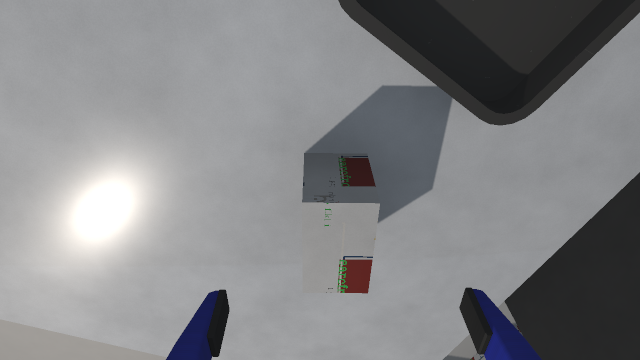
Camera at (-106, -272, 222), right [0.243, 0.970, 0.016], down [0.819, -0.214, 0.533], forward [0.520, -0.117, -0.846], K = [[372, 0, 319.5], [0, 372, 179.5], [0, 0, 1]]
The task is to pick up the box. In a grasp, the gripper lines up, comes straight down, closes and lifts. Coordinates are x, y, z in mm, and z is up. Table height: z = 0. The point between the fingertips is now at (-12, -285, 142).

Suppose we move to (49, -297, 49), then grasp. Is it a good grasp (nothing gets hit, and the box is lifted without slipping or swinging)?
Yes.
